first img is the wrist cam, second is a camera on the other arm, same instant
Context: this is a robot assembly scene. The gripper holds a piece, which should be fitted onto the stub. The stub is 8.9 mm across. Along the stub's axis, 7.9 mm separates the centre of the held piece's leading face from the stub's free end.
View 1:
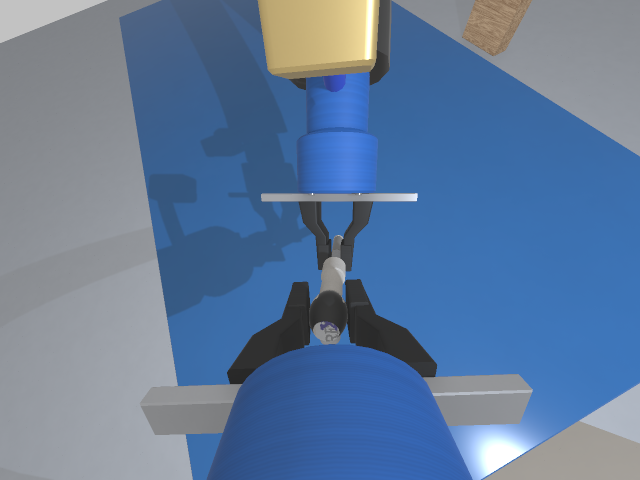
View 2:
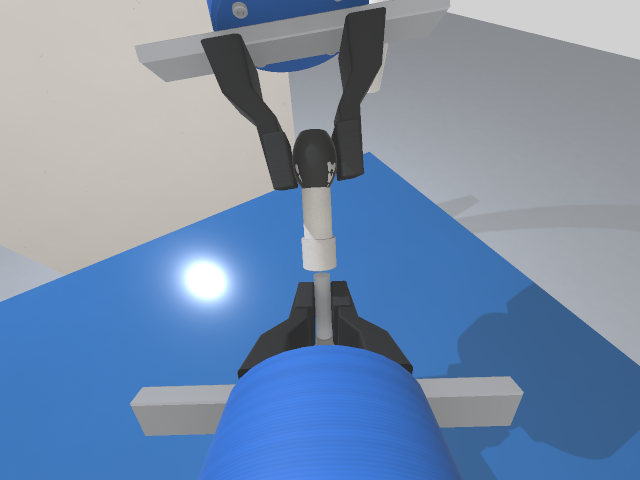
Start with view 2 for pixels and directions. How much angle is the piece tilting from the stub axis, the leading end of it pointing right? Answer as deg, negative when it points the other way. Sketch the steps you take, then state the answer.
Leading end at (319, 266)
50 mm back along its center line: (314, 160)
If it were straight, that would be at (314, 160)
The difference has a component of 0.0 px left
At about 2.19 px/mm, that's 0.0 / 2.19 = 0.0 mm
Its tail end leans asin(0.0 / 50) = 0° that way
Answer: 0
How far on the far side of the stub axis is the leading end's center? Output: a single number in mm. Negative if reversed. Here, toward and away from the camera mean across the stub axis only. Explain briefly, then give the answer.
View 2: leading end at (319, 266), stub at (321, 274)
View 1: leading end at (334, 266), stub at (334, 274)
Let g be the gap along the axis, d the offset away from view 2's camera, and s the offset to the right in view 2
s ≈ -0.7 mm
In view 2 it looks 4.0 mm out along the axis: 0.95 g + 0.3 d = 4.0
In view 1 it looks -5.7 mm out along the axis: 0.53 g + 0.84 d + 0.1 s = -5.7
Solving: g = 7.9 mm, d = -11.7 mm
Answer: -11.7
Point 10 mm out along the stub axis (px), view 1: (333, 281)
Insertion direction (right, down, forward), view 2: [0.05, 0.99, 0.15]
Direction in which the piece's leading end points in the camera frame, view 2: [0.05, 0.99, 0.15]
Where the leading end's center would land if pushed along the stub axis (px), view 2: (320, 282)
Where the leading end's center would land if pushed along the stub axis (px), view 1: (335, 261)
